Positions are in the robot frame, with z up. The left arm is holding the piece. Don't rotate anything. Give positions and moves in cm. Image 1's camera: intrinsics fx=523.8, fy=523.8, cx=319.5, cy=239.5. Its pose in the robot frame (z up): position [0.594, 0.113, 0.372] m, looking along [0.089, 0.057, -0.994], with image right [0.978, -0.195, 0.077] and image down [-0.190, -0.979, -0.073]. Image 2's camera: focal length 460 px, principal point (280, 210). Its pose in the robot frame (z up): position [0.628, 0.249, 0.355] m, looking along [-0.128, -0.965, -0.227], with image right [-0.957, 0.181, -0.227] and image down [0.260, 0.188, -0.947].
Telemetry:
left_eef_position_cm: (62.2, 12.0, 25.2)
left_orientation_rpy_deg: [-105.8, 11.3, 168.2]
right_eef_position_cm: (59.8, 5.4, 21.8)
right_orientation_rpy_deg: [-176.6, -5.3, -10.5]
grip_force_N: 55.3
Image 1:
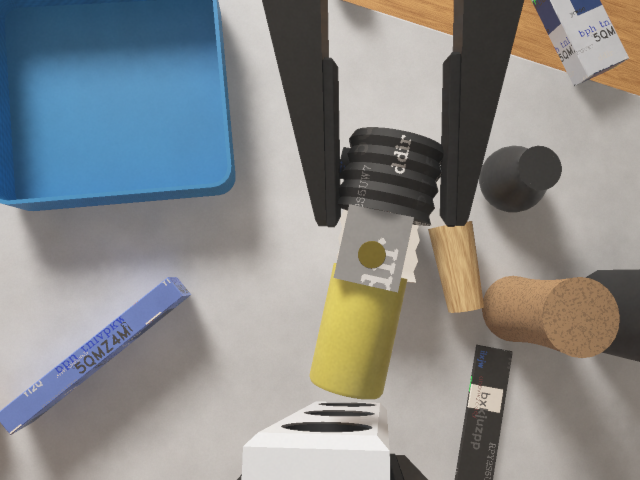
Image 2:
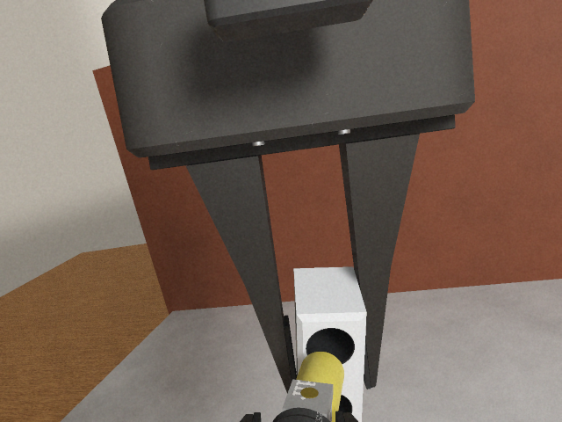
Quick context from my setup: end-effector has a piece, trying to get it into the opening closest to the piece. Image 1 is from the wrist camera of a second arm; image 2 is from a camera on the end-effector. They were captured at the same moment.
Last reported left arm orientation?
[-105.8, 11.3, 168.2]
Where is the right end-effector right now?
(59.8, 5.4, 21.8)
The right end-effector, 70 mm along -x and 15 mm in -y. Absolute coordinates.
(52.8, 3.9, 21.8)
